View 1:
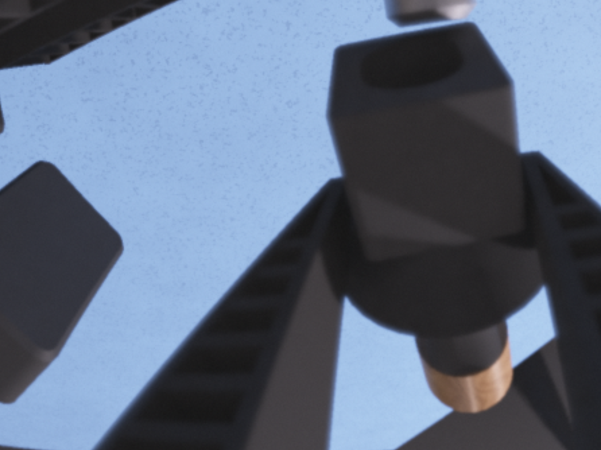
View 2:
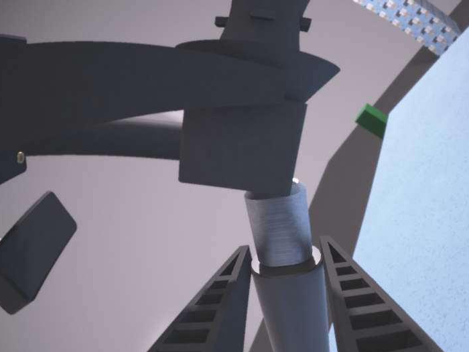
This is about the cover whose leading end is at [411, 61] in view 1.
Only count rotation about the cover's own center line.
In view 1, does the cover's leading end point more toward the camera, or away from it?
toward
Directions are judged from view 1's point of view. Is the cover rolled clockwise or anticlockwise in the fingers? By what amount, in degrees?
7° anticlockwise
